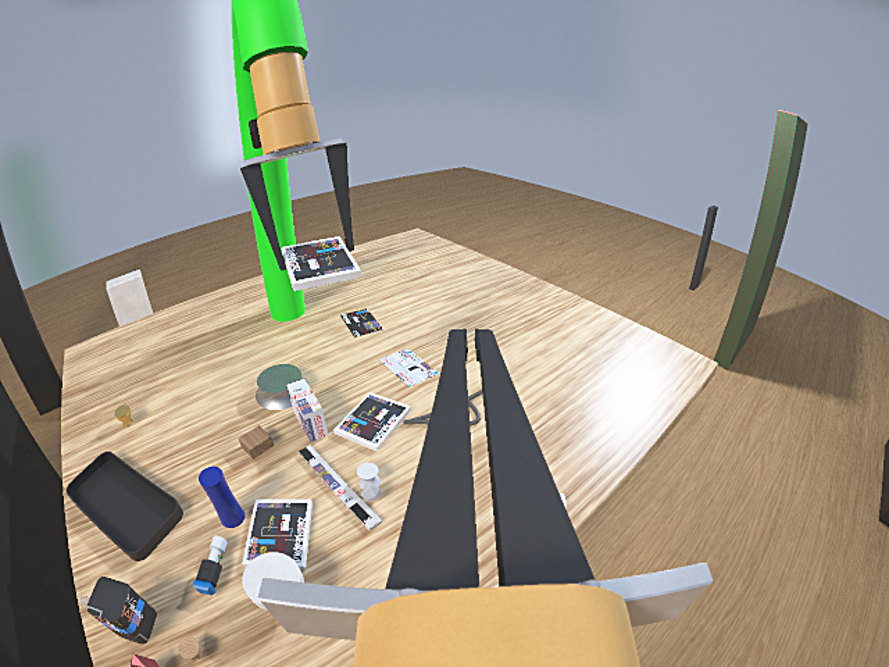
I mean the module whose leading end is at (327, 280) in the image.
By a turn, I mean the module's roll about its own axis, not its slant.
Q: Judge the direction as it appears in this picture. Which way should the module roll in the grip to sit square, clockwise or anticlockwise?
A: anticlockwise
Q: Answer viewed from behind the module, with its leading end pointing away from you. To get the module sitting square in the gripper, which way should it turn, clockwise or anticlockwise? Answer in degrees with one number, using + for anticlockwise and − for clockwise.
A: -5
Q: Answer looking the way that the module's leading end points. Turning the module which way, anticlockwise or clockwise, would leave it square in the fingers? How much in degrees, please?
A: 5° clockwise
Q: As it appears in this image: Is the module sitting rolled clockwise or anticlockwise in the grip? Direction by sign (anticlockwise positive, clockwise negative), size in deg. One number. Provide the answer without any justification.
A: -5
